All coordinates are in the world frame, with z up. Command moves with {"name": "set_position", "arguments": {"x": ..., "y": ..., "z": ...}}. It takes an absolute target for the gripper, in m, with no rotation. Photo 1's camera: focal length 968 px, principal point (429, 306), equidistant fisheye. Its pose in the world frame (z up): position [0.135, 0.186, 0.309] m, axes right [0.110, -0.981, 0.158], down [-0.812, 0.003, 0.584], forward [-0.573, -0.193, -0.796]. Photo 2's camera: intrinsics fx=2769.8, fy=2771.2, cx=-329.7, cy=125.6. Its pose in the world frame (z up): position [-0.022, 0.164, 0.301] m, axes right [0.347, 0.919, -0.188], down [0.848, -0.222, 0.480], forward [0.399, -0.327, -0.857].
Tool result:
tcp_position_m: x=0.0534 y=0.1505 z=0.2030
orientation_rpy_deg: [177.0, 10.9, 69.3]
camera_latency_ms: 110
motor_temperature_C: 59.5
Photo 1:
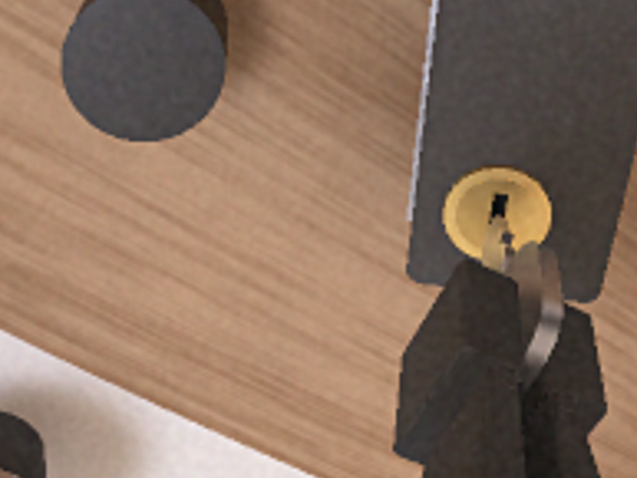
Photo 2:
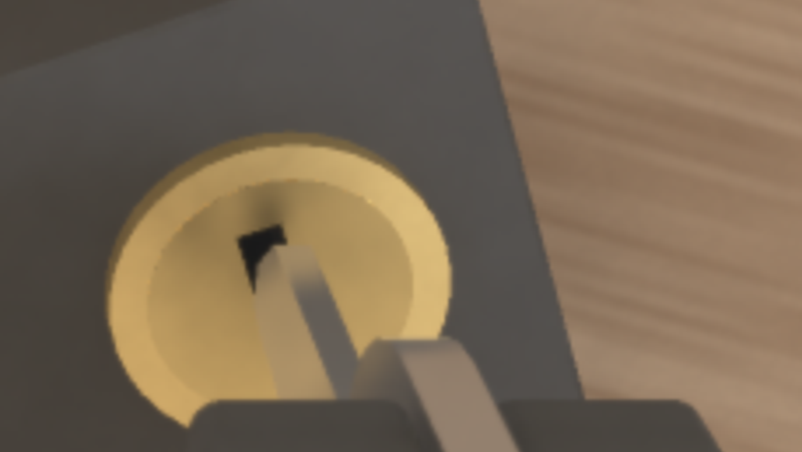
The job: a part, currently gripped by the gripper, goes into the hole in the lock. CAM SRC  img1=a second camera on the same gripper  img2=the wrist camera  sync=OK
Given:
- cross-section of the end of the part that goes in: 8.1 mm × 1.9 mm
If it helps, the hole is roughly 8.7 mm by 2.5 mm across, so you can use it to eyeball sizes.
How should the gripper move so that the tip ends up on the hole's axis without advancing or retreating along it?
{"name": "set_position", "arguments": {"x": 0.0544, "y": 0.1506, "z": 0.2030}}
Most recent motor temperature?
59.5 C
